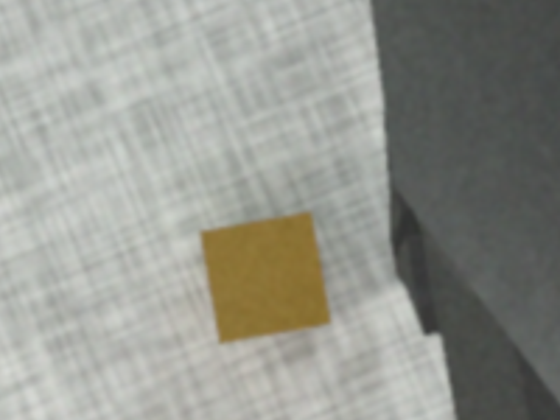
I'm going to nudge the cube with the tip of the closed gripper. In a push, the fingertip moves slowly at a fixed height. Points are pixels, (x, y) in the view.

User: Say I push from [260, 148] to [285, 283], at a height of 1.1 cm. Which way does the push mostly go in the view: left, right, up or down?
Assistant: down

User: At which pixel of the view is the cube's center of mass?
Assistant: [263, 280]

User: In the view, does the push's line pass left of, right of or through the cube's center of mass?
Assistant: Right of it

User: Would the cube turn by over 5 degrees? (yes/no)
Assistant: yes
